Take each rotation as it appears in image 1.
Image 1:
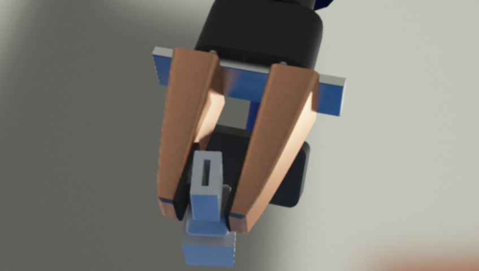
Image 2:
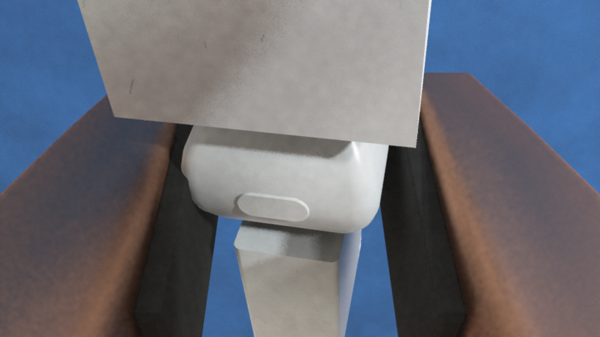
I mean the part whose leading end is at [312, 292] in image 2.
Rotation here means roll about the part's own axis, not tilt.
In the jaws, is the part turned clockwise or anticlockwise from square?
anticlockwise

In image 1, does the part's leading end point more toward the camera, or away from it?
toward

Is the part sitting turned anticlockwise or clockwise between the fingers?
anticlockwise
